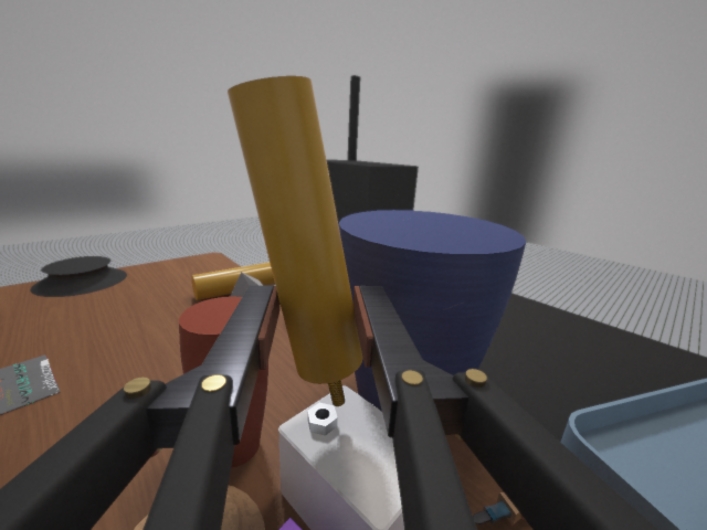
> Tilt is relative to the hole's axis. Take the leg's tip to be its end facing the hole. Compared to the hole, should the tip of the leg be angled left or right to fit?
Left.
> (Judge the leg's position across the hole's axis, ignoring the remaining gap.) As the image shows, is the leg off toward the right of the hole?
Yes
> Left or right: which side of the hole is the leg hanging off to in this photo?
right
